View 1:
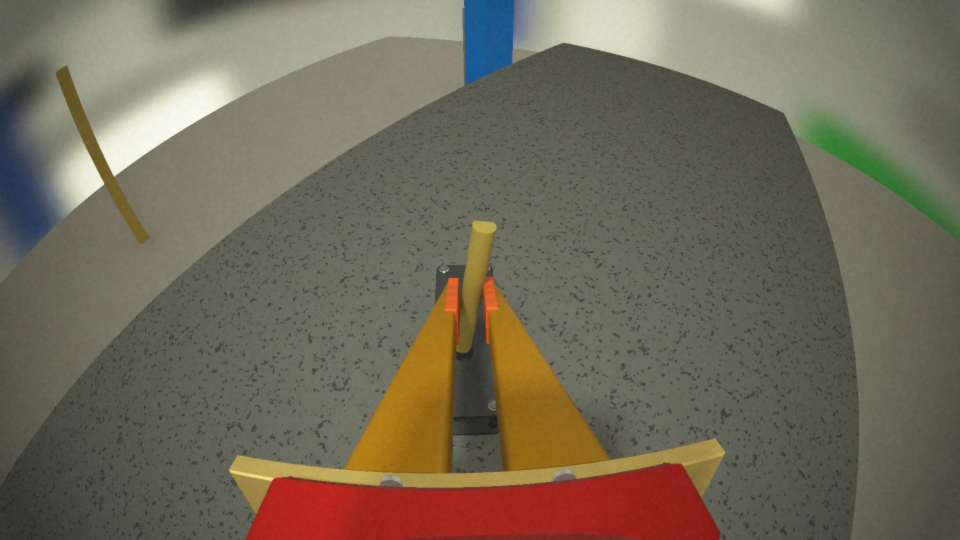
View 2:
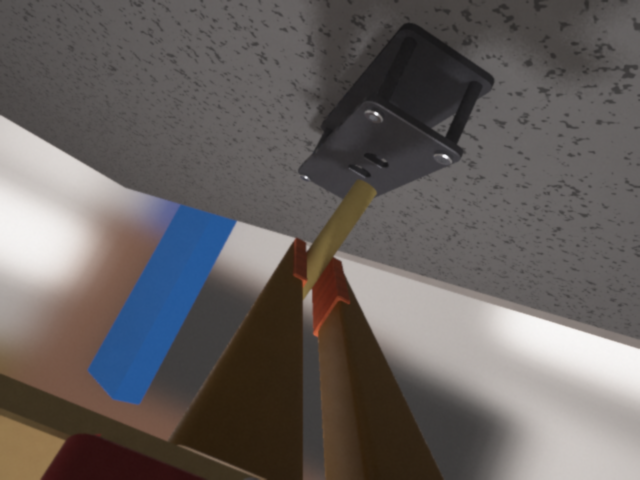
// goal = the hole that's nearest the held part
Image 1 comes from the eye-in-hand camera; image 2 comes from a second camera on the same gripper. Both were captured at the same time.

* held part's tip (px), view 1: (462, 345)
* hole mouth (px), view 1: (463, 352)
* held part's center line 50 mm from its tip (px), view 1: (473, 284)
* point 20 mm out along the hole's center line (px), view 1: (462, 333)
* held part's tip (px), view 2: (366, 187)
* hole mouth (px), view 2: (376, 160)
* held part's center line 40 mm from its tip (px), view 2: (311, 266)
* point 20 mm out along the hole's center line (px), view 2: (356, 201)
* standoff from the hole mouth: 13.5 mm
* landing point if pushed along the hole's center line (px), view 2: (379, 159)
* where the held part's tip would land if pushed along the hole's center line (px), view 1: (463, 357)
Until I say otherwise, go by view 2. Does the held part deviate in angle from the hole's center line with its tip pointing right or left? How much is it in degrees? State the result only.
right, 9 deg
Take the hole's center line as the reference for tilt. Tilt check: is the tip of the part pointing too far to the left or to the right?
right
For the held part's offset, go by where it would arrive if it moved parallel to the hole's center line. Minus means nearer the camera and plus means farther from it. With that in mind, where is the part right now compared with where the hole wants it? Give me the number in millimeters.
-3.5 mm
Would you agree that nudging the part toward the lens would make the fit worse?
Yes
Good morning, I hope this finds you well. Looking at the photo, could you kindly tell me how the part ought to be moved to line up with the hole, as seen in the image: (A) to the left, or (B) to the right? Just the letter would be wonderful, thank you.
A
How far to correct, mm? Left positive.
1.2 mm
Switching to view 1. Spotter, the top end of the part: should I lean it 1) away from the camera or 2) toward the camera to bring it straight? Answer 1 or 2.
2
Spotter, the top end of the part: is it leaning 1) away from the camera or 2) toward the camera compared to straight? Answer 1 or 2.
1
